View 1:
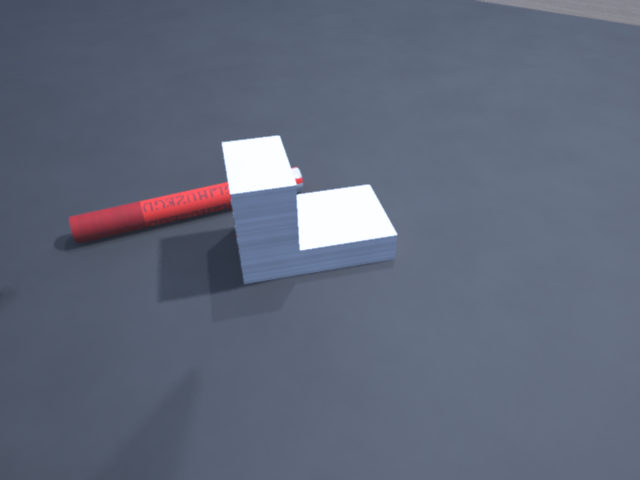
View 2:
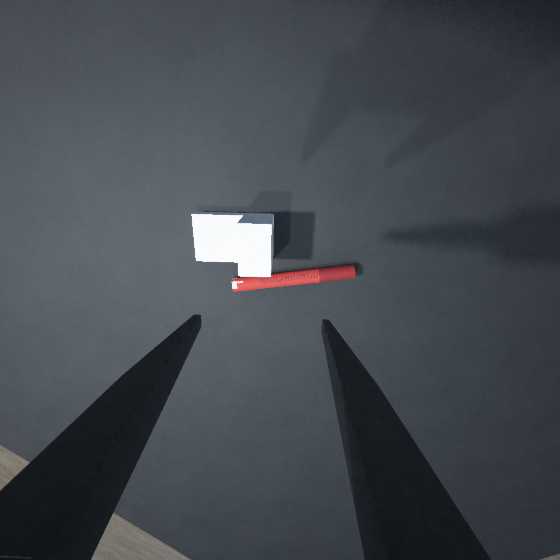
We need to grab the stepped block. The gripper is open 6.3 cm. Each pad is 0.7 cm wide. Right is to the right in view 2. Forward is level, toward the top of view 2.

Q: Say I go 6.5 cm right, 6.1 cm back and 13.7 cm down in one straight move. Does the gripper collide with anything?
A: No.
